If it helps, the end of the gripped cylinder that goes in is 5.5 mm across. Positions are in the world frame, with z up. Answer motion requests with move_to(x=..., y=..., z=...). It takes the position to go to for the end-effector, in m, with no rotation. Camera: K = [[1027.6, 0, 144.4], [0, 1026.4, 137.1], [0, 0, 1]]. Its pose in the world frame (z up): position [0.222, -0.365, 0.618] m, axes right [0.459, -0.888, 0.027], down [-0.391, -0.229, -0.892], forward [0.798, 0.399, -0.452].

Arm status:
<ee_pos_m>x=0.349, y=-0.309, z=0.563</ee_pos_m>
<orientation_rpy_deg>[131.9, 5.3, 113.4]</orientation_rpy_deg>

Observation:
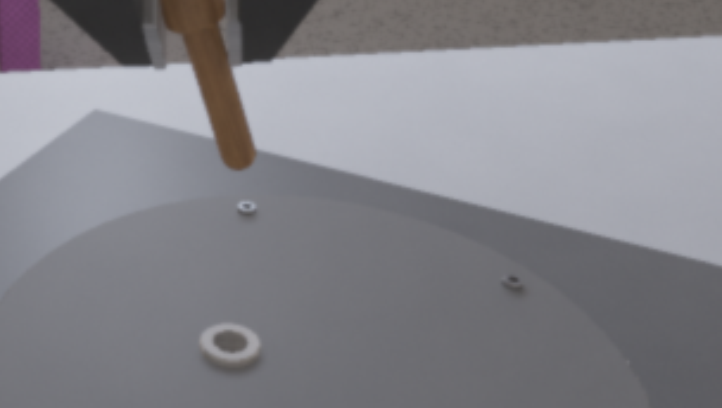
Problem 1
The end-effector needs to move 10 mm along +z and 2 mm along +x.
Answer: move_to(x=0.351, y=-0.309, z=0.573)
